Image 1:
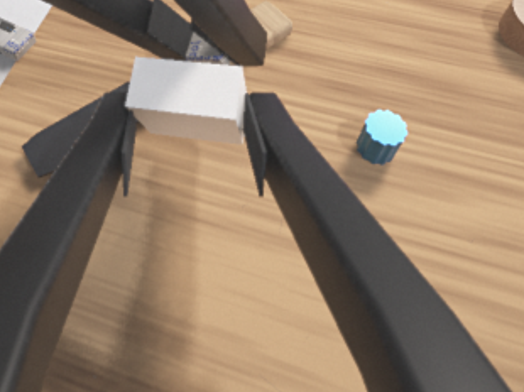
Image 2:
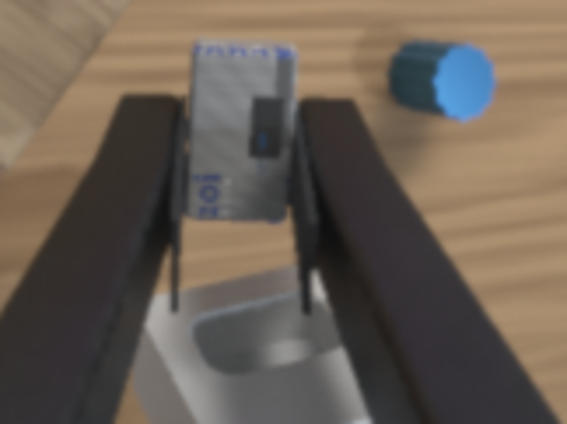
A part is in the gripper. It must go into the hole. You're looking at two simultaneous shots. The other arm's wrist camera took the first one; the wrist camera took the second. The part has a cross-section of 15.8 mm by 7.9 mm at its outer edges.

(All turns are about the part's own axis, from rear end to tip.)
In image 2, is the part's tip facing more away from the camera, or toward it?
away

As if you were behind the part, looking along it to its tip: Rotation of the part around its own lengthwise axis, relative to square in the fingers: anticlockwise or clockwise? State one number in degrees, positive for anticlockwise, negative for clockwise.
0
